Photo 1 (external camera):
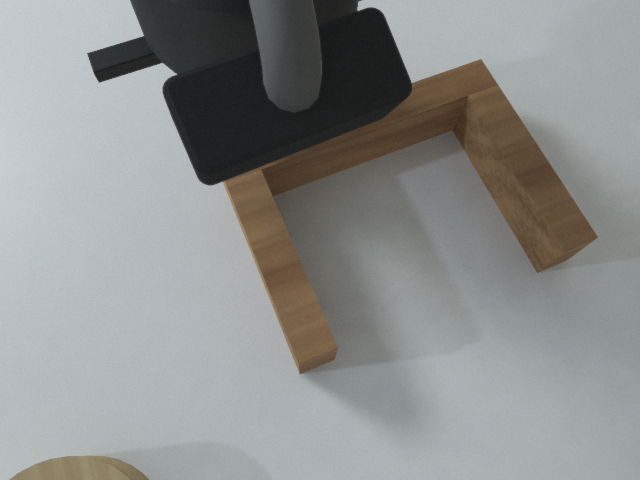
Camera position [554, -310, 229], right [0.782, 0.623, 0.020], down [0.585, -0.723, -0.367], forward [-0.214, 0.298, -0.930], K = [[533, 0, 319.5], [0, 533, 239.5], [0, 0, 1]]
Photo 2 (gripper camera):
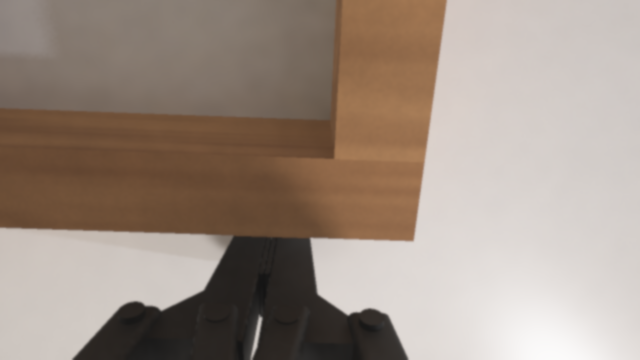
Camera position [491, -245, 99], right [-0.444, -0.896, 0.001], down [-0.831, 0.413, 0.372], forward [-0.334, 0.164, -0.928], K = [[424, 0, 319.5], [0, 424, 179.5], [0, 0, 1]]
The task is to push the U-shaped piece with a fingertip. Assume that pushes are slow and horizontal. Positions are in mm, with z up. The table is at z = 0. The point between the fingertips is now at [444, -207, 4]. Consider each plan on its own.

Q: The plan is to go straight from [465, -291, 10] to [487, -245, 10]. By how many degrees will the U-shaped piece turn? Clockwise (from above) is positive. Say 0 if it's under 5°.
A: 0

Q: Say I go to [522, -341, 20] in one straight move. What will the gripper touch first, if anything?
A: The U-shaped piece

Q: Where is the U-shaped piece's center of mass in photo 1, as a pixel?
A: [382, 182]

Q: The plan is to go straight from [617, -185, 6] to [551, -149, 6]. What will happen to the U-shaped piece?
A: It slides, and turns counterclockwise by about 25° (seen from above).

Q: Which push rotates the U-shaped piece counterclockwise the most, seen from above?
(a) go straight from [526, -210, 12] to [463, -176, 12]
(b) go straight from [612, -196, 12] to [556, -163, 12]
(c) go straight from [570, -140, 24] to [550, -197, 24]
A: (b)

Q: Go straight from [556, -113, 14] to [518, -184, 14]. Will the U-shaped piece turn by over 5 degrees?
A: No
